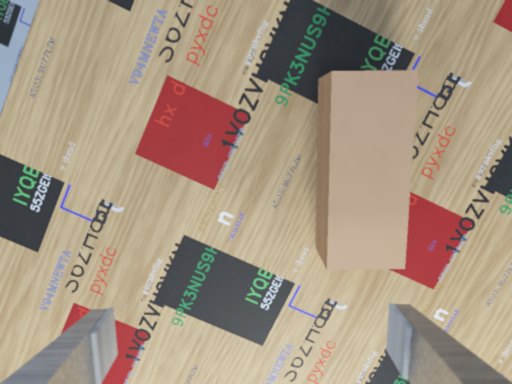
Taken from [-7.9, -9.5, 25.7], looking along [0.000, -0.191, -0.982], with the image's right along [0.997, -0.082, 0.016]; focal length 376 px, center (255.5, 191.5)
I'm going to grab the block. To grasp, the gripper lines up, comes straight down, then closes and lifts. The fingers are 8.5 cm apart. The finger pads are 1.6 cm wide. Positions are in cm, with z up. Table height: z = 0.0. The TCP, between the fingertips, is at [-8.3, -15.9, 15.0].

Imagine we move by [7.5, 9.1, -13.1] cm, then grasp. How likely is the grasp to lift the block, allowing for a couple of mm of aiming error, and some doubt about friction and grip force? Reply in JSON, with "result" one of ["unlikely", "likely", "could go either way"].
{"result": "could go either way"}

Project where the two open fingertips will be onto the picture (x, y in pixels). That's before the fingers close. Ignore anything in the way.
[290, 65] and [429, 64]

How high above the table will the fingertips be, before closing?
1.9 cm

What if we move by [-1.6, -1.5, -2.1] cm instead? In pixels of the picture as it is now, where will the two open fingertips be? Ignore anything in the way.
[98, 339] and [324, 335]

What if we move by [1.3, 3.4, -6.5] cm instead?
[180, 184] and [363, 182]
